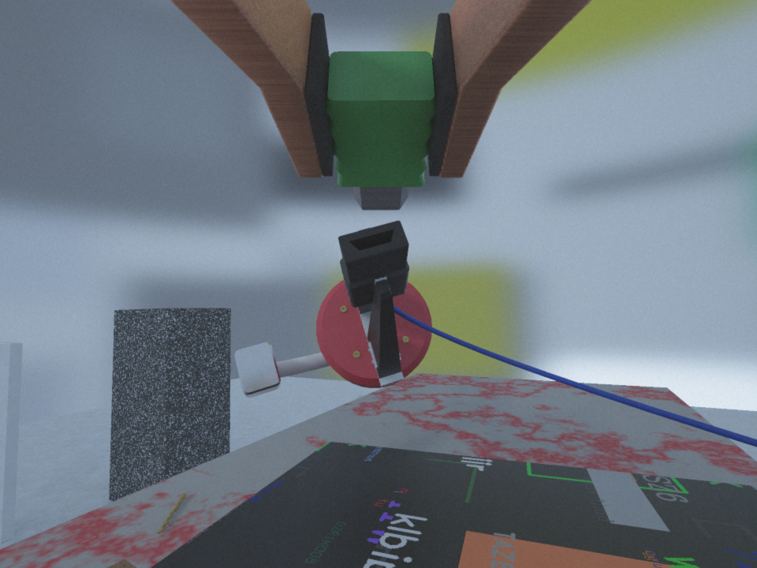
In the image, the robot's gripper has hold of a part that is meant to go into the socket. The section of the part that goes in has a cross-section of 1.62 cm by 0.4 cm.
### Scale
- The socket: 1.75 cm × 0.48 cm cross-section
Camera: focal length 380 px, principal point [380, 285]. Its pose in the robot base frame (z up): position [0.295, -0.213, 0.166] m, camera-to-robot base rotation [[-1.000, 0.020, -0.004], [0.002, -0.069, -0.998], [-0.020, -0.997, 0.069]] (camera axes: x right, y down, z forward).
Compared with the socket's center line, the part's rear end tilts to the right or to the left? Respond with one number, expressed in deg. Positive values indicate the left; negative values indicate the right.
0
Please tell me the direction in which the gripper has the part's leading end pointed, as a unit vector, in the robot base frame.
[0.00, -0.95, -0.30]
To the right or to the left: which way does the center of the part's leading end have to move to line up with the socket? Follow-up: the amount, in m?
0.003 m left
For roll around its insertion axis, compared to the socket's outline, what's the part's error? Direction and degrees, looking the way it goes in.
Clockwise 17°
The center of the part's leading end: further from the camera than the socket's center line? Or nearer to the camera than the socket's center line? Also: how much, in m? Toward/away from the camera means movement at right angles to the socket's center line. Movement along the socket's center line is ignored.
0.001 m nearer
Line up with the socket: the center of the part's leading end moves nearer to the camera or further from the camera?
further
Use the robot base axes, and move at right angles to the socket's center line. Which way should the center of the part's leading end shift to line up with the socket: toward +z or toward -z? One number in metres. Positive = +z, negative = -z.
0.001
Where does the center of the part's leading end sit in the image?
[380, 204]
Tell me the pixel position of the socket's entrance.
[373, 240]
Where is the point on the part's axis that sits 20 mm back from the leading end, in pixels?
[380, 160]
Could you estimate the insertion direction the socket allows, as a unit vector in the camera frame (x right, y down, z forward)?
[0.00, 0.37, 0.93]
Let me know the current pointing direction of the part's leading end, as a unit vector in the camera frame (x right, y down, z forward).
[0.00, 0.36, 0.93]
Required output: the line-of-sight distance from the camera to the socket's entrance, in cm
14.0 cm
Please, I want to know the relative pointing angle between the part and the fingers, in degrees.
0
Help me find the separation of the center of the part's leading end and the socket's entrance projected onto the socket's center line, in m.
0.025
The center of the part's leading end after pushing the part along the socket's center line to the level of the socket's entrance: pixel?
[381, 243]
